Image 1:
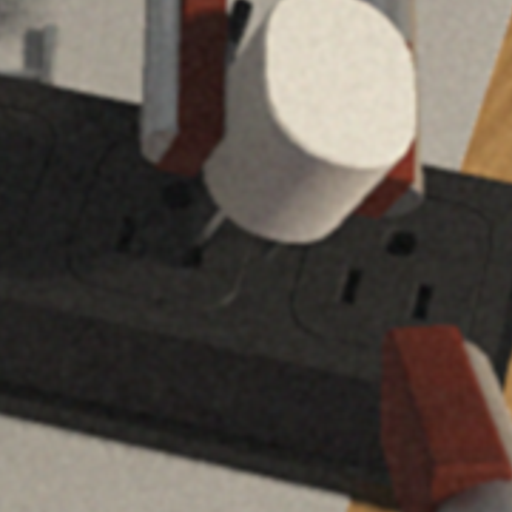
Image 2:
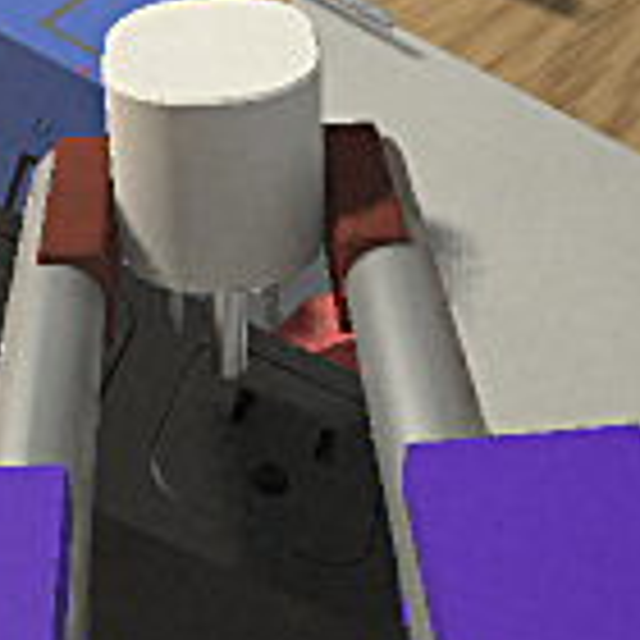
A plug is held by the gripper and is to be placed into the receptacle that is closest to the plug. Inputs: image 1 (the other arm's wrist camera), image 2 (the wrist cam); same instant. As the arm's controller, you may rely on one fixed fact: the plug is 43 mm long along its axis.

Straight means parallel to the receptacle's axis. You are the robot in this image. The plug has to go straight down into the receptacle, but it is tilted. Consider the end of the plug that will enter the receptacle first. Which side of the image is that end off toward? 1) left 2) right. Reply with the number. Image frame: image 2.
2
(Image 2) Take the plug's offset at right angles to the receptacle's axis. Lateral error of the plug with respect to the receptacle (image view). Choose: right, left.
Left
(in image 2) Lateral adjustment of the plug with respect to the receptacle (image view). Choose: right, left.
Right
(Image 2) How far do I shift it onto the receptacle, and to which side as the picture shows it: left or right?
13 mm to the right
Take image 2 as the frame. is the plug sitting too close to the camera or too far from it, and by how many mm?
too far from the camera, 2 mm
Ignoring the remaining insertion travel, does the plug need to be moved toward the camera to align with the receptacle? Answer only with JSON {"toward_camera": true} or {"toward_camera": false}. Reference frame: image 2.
{"toward_camera": true}
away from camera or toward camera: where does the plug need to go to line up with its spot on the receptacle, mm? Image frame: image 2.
toward camera, 2 mm
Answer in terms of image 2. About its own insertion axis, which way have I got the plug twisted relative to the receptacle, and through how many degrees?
Counterclockwise, through 16 degrees.
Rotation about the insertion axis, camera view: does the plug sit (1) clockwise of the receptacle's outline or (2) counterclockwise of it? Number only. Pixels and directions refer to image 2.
2
